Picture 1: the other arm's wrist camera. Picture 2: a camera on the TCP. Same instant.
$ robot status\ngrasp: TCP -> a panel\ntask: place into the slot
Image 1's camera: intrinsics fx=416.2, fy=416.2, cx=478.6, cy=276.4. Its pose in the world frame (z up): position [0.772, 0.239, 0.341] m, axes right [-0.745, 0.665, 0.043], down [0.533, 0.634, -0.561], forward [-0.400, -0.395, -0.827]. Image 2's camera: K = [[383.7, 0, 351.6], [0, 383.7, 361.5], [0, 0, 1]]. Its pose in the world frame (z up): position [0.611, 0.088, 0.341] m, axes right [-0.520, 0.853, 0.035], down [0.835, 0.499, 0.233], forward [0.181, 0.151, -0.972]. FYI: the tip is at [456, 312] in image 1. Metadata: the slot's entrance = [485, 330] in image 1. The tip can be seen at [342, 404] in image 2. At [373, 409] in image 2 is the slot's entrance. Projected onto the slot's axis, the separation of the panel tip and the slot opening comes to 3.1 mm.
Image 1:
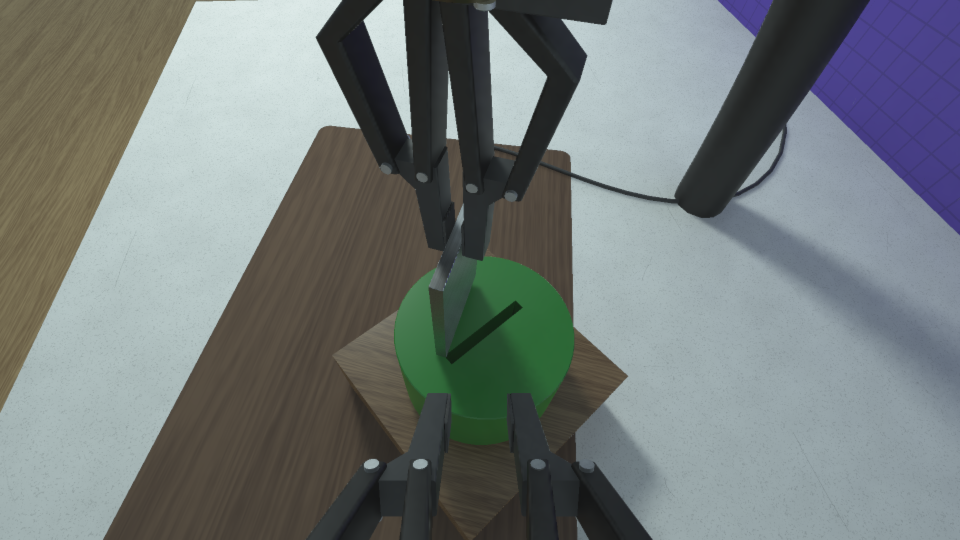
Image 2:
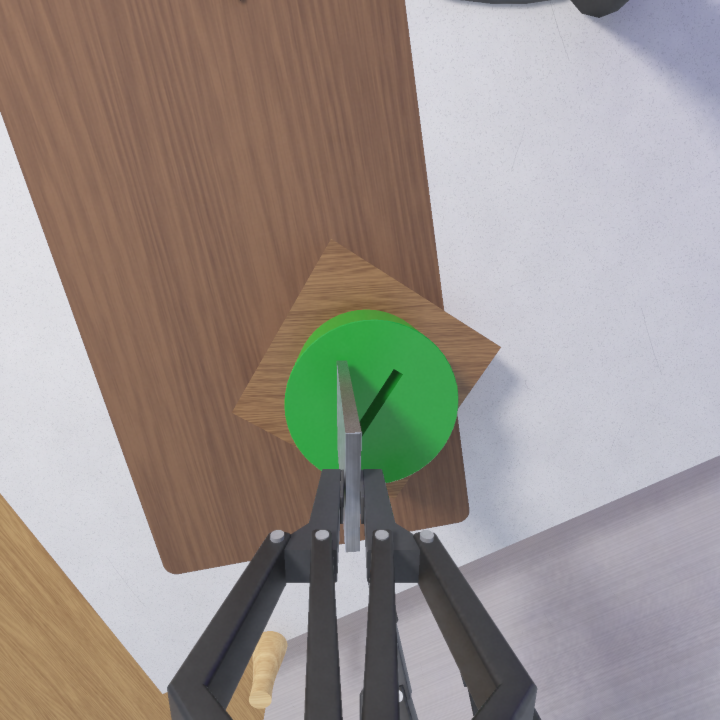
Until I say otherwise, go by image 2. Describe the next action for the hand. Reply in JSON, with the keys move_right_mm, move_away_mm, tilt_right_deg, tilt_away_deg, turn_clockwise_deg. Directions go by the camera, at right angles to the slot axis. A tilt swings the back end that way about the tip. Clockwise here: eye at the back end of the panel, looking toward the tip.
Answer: {"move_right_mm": 20.5, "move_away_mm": 8.1, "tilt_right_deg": -2, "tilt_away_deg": -6, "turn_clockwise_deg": 31}
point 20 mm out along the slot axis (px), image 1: [487, 316]
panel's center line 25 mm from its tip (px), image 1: [457, 296]
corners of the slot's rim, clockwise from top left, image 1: [444, 356], [515, 300], [523, 307], [451, 364]
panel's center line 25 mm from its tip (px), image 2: [344, 422]
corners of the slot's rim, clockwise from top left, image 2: [393, 368], [403, 374], [353, 449], [344, 444]
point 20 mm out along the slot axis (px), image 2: [376, 421]
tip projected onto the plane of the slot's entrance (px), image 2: [341, 403]
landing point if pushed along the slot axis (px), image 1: [456, 315]
